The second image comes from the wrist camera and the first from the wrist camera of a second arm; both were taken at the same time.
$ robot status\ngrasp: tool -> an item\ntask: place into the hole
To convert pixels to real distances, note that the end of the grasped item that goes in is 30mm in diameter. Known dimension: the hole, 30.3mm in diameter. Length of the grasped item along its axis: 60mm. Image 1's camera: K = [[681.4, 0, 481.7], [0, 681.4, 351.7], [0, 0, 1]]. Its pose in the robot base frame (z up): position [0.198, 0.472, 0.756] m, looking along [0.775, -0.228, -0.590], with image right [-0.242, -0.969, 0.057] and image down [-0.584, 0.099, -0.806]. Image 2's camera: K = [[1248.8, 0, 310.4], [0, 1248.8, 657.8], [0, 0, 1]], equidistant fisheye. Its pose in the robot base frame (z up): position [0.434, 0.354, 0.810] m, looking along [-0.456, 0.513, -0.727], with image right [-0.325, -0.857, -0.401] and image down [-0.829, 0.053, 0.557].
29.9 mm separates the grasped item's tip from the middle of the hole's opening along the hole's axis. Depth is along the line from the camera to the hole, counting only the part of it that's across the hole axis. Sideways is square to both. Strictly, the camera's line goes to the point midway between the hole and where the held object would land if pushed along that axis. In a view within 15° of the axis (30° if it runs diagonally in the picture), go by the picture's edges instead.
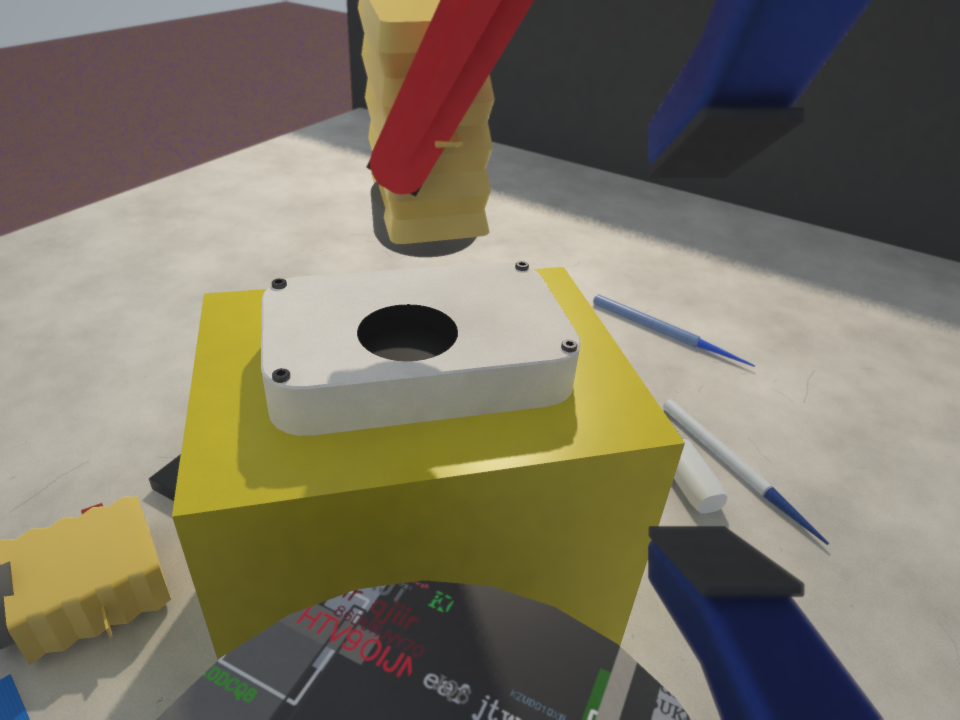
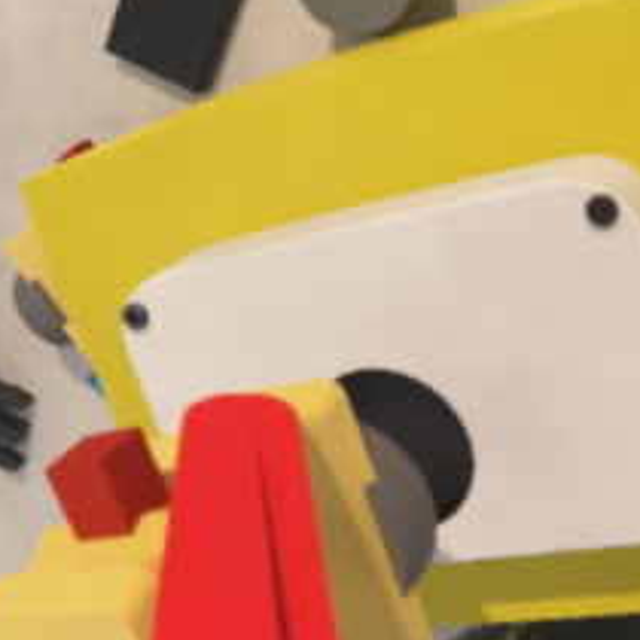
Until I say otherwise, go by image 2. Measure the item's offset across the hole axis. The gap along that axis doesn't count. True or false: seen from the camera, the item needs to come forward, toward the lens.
False

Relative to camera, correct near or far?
Far

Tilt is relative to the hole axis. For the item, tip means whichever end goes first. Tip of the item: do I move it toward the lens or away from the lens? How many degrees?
Away from the lens, 3°

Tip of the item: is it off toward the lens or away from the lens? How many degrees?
Toward the lens, 3°
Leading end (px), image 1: (427, 232)
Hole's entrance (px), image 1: (407, 331)
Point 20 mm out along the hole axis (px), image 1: (407, 273)
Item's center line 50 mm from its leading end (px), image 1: (422, 43)
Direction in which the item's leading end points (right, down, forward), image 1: [-0.03, 0.79, 0.62]
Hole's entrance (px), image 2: (387, 453)
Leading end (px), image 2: (342, 505)
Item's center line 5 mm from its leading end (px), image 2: (327, 523)
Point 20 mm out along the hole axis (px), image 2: (340, 509)
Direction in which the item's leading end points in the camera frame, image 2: [0.43, -0.58, 0.70]
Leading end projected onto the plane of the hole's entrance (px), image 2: (413, 419)
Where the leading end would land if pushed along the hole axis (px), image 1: (426, 320)
